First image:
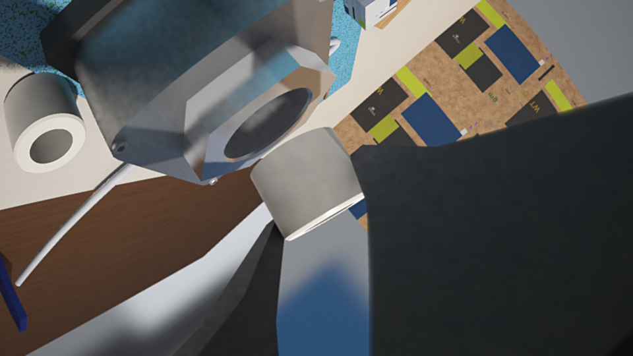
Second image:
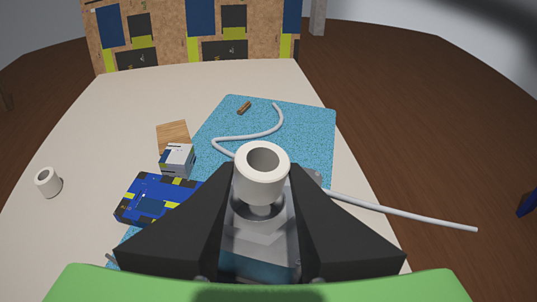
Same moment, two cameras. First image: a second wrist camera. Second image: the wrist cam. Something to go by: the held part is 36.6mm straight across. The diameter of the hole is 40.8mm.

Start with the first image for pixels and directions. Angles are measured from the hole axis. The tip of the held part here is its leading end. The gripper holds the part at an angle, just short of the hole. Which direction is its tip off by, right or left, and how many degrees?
Right, 8 degrees

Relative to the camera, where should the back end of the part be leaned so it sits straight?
Away from the camera

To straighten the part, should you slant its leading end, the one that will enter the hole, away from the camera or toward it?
toward
